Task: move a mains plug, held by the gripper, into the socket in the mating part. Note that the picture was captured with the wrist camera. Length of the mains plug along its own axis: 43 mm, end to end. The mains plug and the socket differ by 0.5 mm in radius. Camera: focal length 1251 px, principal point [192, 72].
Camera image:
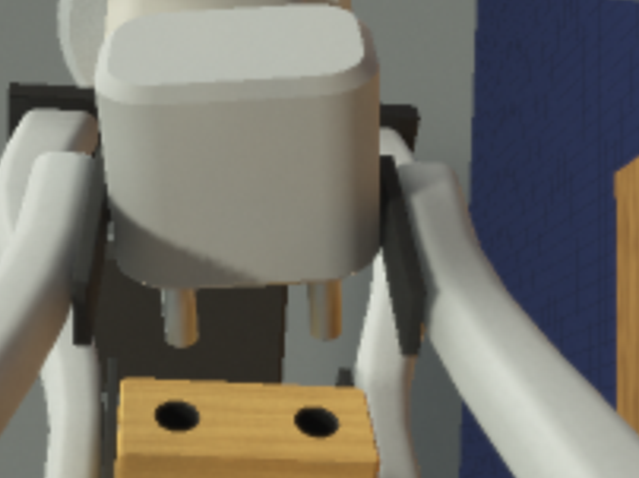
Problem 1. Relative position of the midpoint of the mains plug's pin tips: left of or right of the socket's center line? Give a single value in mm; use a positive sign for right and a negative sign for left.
-0.4

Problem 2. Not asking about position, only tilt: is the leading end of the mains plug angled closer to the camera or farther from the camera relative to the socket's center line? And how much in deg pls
Farther, 1 degree

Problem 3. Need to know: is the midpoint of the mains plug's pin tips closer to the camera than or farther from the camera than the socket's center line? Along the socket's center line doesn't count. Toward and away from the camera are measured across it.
Farther

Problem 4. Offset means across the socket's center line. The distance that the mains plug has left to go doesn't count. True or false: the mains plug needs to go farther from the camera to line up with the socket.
False

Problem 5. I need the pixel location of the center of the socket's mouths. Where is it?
[247, 419]

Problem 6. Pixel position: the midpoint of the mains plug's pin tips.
[253, 336]

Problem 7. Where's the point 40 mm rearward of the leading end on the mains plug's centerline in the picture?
[236, 65]

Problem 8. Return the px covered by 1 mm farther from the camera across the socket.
5.0

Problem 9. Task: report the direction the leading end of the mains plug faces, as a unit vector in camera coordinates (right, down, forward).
[0.07, 0.89, 0.44]

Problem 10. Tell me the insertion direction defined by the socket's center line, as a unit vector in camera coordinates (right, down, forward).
[-0.08, 0.90, 0.44]

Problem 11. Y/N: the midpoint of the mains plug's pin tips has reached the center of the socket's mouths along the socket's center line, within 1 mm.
No

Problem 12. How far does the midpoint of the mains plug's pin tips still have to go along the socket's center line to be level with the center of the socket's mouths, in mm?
12.2 mm

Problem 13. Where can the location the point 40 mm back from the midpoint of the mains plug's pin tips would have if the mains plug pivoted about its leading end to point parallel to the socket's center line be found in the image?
[286, 65]

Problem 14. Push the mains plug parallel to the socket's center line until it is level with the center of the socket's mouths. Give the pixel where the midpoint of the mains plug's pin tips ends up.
[245, 408]
